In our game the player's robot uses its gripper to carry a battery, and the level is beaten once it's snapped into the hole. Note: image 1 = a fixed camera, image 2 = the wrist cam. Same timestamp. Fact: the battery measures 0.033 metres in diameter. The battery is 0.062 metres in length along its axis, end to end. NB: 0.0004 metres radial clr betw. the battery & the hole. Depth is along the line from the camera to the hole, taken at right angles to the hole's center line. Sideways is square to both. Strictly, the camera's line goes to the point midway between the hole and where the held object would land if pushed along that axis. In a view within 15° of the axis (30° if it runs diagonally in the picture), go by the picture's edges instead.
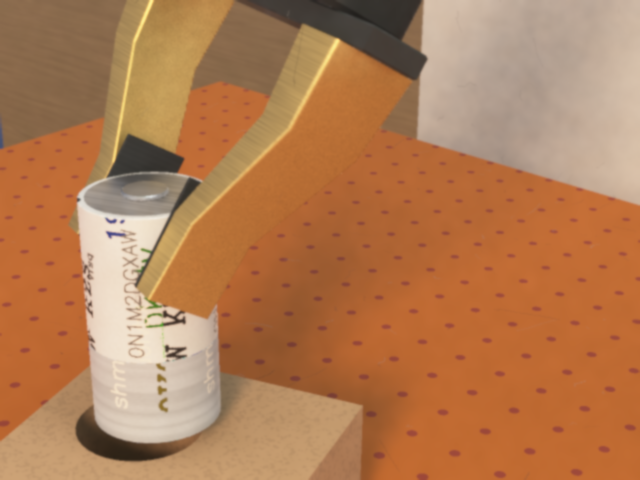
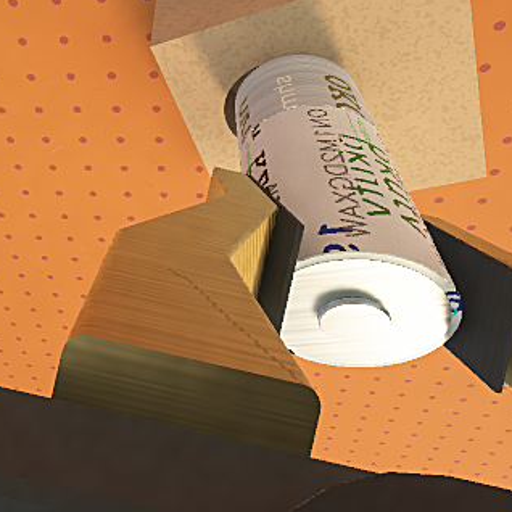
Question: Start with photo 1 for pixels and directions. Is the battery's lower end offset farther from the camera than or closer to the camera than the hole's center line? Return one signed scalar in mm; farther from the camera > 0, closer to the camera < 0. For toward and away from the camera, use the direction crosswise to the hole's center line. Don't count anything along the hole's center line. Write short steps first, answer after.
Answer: Photo 1: tip at [158, 410], hole at [140, 424]
Photo 2: tip at [294, 104], hole at [282, 108]
Let g be the gap along the axis, d the offset away from photo 1's camera, and s the offset to the right in photo 1
s ≈ 4.8 mm
In photo 1 it looks 3.3 mm out along the axis: 0.84 g + 0.54 d = 3.3
In photo 2 it looks -0.5 mm out along the axis: 0.63 g - 0.65 d - 0.43 s = -0.5
Solving: g = 3.4 mm, d = 0.9 mm
So: 0.9
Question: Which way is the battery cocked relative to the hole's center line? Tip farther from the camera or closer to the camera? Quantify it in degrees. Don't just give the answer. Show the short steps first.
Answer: Tip at [158, 410]
50 mm back along its center line: [147, 235]
If it were straight, that would be at [150, 238]
The difference has a component of 3.2 px farther from the camera
At about 1.66 px/mm, that's 3.2 / 1.66 = 1.9 mm
Its back end leans asin(1.9 / 50) = 2° that way, so its tip points closer to the camera
So: 2° closer
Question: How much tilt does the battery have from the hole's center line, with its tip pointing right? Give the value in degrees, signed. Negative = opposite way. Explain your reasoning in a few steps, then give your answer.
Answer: Tip at [158, 410]
50 mm back along its center line: [147, 235]
If it were straight, that would be at [150, 238]
The difference has a component of 2.6 px left
At about 4.08 px/mm, that's 2.6 / 4.08 = 0.6 mm
Its back end leans asin(0.6 / 50) = 1° that way, so its tip points right
So: 1
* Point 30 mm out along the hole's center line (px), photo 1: [135, 324]
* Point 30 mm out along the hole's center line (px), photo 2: [304, 185]
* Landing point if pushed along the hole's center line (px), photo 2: [292, 97]
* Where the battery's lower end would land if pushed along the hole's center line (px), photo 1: [158, 421]
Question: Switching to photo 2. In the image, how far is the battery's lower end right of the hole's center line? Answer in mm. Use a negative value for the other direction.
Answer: 3.6
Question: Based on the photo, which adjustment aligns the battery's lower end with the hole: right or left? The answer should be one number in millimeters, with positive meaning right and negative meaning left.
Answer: -3.6
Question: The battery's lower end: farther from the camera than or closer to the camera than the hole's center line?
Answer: Closer
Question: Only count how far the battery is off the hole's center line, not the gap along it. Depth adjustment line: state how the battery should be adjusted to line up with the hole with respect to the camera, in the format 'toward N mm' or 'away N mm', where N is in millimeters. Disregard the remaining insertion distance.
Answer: away 3.3 mm
